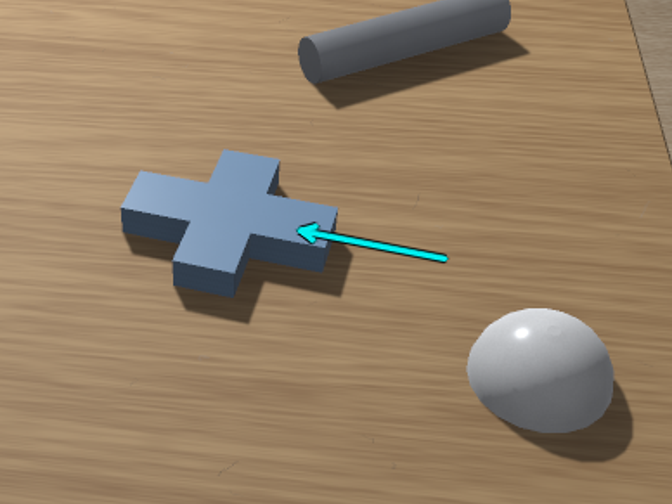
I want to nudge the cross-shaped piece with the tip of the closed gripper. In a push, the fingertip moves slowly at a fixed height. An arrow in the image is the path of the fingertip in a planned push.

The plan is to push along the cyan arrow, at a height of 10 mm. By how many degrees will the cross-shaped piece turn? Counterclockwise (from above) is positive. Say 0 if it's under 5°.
0
